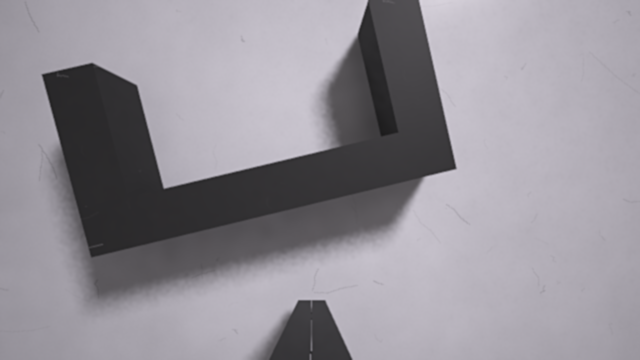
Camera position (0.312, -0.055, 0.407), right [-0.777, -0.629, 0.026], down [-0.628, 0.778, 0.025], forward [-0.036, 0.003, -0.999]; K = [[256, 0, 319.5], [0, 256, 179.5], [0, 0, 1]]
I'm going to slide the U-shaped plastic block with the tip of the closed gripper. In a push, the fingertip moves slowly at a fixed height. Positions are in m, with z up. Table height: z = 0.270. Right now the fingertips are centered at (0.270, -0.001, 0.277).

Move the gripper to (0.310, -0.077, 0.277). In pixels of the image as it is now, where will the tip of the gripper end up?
(343, 142)

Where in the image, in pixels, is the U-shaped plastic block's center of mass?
(267, 153)

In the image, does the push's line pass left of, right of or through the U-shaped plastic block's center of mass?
Right of it

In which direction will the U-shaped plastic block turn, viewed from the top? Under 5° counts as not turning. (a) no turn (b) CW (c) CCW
c
